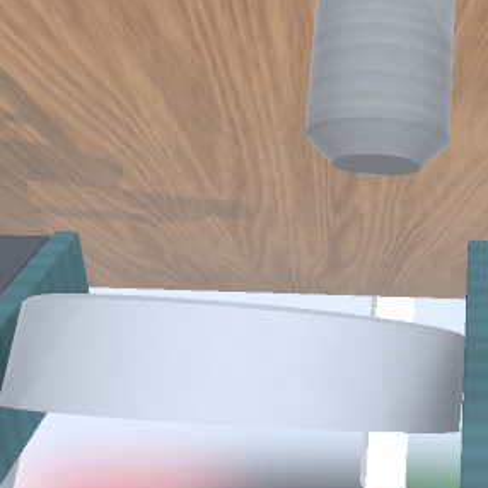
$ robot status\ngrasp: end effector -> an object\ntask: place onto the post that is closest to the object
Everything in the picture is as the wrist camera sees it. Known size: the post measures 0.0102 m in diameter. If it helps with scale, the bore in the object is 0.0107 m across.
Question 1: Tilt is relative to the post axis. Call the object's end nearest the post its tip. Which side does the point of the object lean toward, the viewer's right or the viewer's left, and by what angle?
The viewer's right, 3°

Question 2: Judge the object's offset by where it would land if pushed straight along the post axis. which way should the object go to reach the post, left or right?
right

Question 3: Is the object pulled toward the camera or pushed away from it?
pushed

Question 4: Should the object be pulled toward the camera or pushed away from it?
pulled
